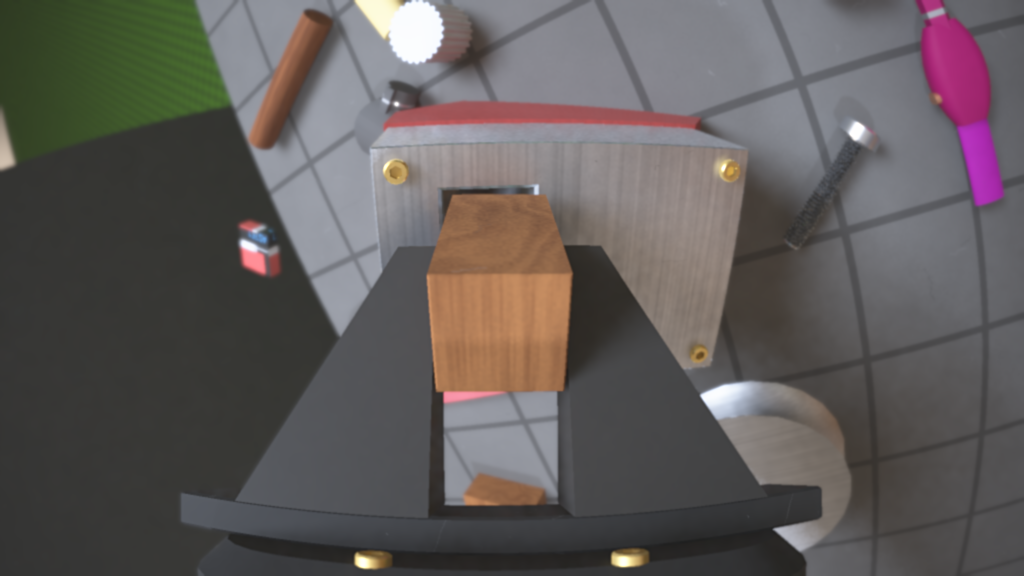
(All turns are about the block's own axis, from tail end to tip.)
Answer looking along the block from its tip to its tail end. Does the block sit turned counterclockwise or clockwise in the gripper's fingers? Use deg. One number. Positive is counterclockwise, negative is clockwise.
0.0
